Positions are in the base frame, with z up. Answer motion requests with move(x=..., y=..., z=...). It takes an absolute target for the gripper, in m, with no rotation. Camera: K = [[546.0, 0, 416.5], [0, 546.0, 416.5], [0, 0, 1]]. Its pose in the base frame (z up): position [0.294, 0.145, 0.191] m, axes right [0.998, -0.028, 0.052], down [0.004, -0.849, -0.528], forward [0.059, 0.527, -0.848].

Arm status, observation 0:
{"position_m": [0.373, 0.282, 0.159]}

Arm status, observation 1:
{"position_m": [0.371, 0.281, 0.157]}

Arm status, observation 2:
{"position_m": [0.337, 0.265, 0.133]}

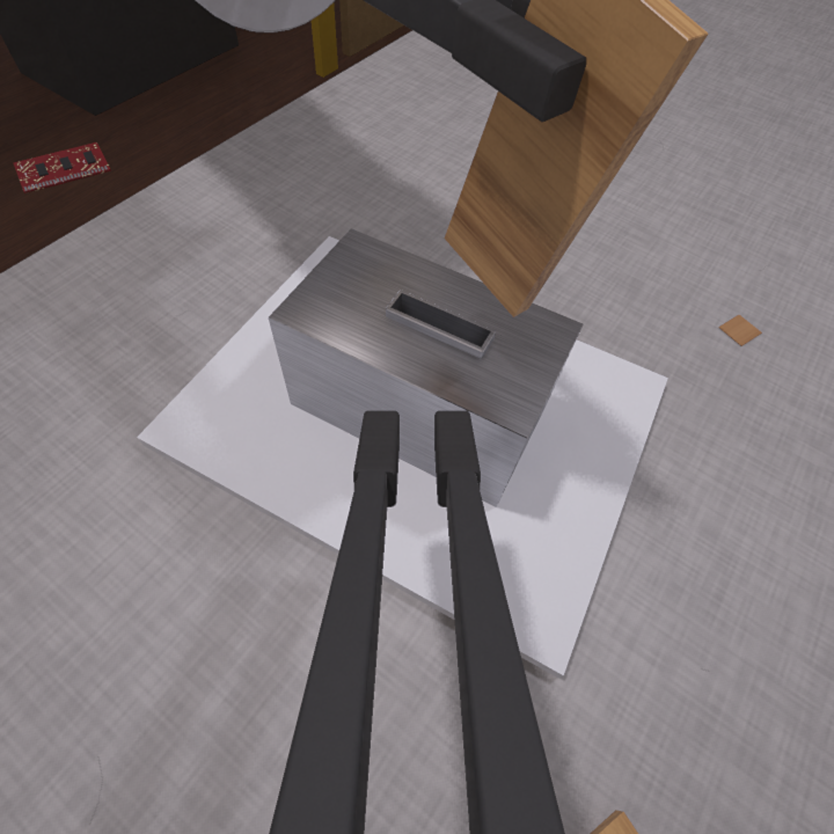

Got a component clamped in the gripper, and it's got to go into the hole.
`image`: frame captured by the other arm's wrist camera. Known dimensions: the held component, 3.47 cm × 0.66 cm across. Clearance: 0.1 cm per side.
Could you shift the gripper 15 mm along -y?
move(x=0.337, y=0.250, z=0.133)

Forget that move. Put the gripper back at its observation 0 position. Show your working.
Now at [0.337, 0.265, 0.133]
Move by [0.036, 0.017, 0.026]
x: 0.337 + 0.036 = 0.373
y: 0.265 + 0.017 = 0.282
z: 0.133 + 0.026 = 0.159
Answer: move(x=0.373, y=0.282, z=0.159)

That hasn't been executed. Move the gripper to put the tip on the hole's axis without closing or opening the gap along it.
move(x=0.326, y=0.271, z=0.133)
